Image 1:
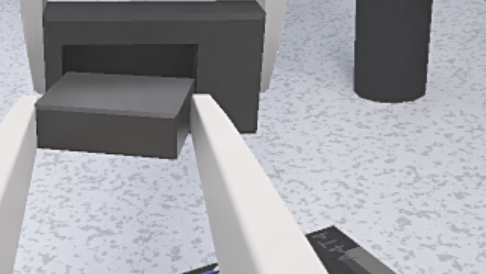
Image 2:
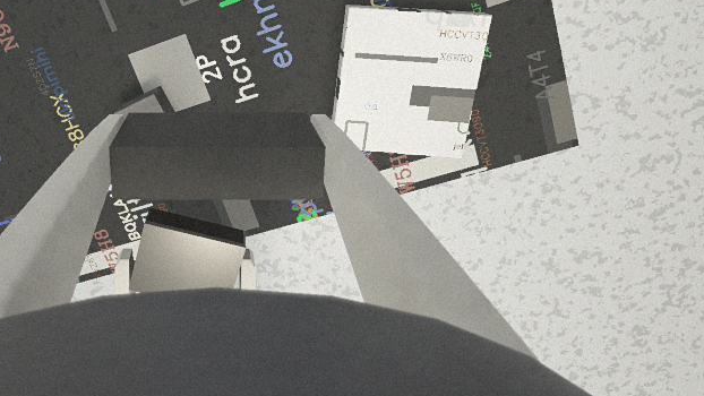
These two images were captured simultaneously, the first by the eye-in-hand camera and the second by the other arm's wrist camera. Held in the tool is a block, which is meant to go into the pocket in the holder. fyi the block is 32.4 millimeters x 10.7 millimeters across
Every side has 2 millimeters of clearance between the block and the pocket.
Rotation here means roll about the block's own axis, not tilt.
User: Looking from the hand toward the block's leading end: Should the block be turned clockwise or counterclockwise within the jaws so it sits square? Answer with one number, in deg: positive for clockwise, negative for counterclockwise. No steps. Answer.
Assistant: +1.2
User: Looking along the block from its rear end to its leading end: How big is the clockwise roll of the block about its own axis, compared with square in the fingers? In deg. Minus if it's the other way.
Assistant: -1.2
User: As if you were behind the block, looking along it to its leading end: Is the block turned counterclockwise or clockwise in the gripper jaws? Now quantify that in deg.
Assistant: Counterclockwise, 1.2°
